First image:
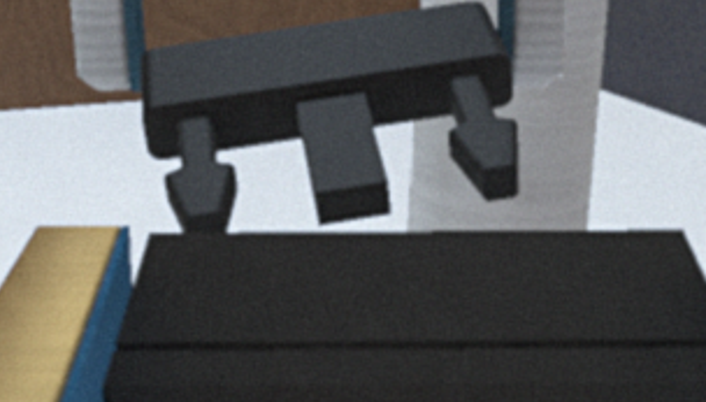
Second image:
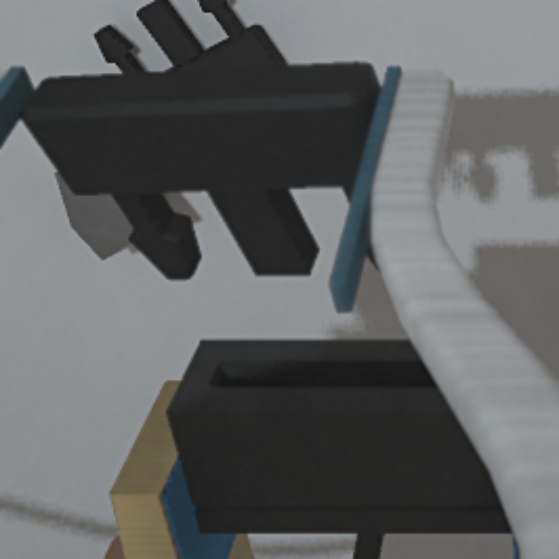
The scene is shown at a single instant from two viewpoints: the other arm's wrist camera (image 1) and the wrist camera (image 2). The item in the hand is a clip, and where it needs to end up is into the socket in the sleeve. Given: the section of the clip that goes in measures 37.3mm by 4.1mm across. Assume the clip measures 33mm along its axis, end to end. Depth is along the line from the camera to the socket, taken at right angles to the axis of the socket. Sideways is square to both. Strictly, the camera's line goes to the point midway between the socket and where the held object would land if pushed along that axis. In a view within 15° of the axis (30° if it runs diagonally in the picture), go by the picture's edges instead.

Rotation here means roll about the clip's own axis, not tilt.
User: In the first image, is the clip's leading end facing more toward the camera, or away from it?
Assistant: toward

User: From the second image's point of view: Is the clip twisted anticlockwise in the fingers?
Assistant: no

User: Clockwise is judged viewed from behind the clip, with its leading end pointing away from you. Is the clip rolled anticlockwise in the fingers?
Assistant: no

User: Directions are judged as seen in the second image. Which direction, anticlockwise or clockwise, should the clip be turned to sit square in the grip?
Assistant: anticlockwise
